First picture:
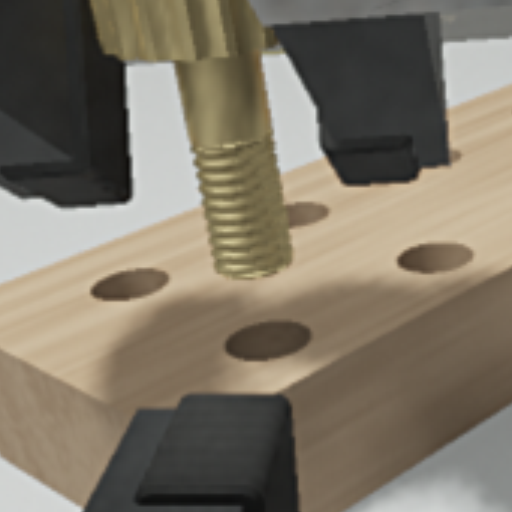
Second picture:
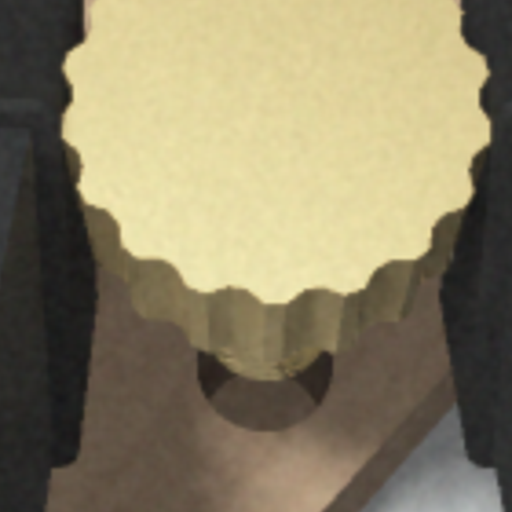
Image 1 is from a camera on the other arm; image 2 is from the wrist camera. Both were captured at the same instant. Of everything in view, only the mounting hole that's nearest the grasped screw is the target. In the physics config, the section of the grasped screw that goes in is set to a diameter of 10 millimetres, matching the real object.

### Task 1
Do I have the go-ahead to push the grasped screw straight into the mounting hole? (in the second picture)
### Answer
Yes. It's lined up and straight, so push it straight in.
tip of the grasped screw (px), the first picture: [254, 264]
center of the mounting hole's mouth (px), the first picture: [268, 340]
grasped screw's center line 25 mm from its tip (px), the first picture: [216, 55]
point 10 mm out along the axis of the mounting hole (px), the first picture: [254, 266]
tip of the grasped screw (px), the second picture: [266, 319]
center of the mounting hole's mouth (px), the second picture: [264, 364]
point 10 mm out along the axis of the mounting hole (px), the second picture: [266, 323]
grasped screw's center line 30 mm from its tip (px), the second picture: [273, 153]
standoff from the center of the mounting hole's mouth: 10.2 mm
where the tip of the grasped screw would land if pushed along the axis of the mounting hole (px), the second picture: [264, 361]
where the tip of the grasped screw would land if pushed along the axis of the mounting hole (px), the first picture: [268, 339]
